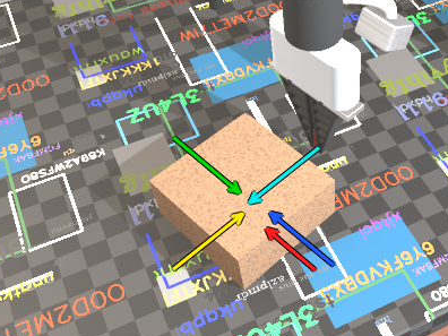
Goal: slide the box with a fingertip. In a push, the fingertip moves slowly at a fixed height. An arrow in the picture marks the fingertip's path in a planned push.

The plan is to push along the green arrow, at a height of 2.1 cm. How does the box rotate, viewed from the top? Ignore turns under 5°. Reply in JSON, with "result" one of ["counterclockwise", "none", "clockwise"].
{"result": "none"}
